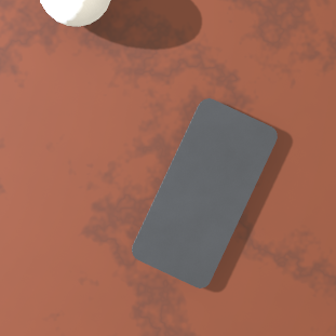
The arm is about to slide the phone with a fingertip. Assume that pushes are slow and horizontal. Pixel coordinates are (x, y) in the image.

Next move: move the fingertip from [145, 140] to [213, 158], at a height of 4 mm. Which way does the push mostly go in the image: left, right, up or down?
right

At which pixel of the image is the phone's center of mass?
[204, 193]

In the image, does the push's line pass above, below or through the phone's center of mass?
Above it

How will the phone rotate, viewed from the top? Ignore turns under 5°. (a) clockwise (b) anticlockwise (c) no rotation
a
